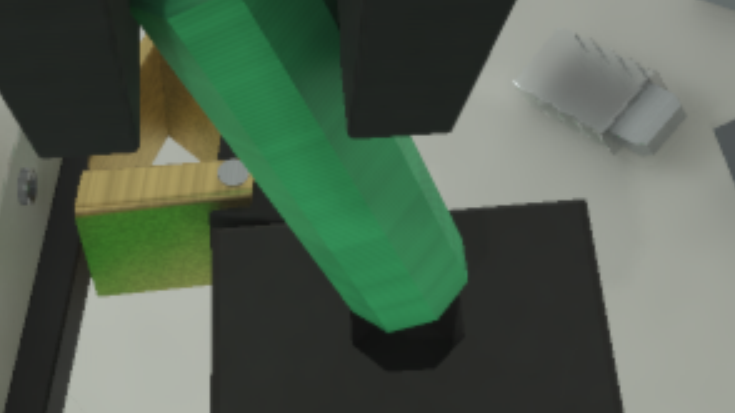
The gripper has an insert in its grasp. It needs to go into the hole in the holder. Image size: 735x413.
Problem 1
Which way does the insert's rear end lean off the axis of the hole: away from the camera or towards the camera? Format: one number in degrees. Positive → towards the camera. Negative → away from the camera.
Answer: -1

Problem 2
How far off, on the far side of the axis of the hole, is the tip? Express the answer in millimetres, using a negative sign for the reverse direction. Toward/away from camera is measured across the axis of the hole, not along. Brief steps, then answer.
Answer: Tip at (409, 280), hole at (406, 320)
Gap along the axis ≈ 10.7 mm
Pushed straight in, it lands at (406, 321)
Its miss has a component of 0.4 px towards the camera
Scale that way ≈ 6.84 px/mm
Offset = 0.4 / 6.84 = 0.1 mm
So: -0.1

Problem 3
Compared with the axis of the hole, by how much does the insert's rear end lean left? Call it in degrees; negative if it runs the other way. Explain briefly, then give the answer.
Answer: Tip at (409, 280)
30 mm back along its center line: (312, 122)
If it were straight, that would be at (421, 116)
The difference has a component of 109.8 px left
At about 10.79 px/mm, that's 109.8 / 10.79 = 10.2 mm
Its rear end leans asin(10.2 / 30) = 20° that way, so its tip points right
So: +20

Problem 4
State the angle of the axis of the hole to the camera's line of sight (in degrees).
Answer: 27°

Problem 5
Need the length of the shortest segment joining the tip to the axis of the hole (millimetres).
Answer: 0.1 mm
